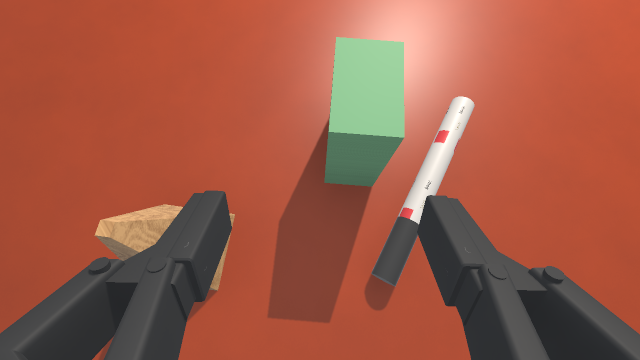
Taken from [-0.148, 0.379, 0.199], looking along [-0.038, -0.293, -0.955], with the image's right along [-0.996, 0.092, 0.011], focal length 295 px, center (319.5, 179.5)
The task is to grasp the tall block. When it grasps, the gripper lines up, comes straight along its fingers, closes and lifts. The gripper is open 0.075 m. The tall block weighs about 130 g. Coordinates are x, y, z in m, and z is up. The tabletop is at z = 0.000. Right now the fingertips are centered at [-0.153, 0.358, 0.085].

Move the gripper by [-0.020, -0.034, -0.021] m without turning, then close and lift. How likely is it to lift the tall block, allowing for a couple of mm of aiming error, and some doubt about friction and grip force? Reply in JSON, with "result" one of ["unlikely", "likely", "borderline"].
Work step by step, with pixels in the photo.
Open fingertips: [282, 147] and [433, 150]
Their height above the table: 0.063 m
Way in: clear.
The fingers overlap it by 0.008 m from their tips.
Width at the pads: 0.033 m
Once gripped, the pads press on it head-on.
Weight: about 130 g
Center of mass: [357, 124]
The pads can hold that.
Answer: {"result": "likely"}

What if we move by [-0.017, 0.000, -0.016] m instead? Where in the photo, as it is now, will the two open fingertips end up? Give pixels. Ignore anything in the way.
[279, 214] and [447, 218]

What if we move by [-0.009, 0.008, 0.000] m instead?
[252, 228] and [447, 232]

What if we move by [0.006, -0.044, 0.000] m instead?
[215, 112] and [387, 116]

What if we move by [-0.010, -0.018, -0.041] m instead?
[269, 190] and [407, 193]

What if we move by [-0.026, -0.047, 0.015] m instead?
[286, 80] and [476, 85]

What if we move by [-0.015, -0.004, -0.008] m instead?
[271, 203] and [447, 206]

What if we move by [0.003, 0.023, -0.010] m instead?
[227, 272] and [415, 275]
